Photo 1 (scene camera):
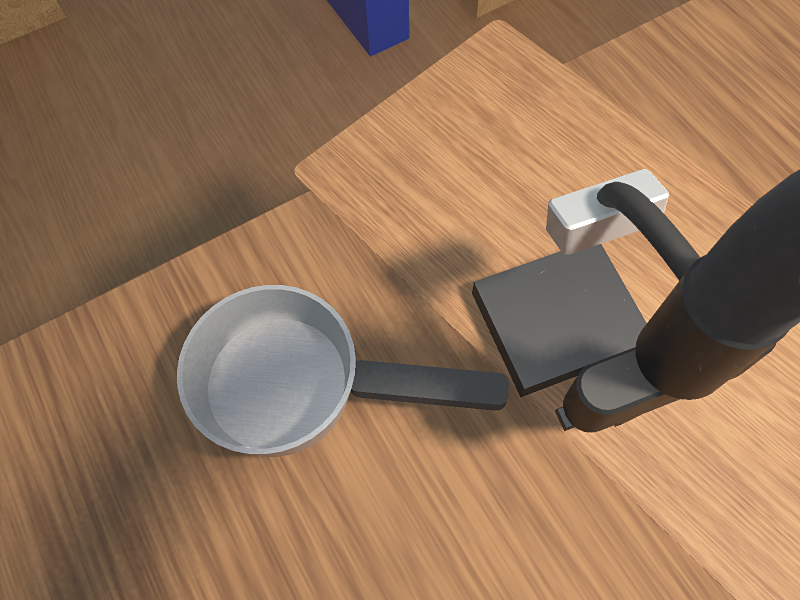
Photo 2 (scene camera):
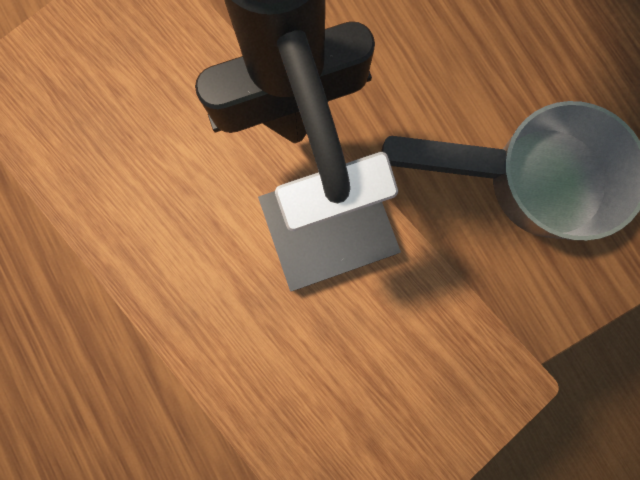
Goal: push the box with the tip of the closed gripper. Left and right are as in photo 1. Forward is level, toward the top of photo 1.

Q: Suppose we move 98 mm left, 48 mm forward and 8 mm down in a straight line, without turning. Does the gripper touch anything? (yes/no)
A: yes
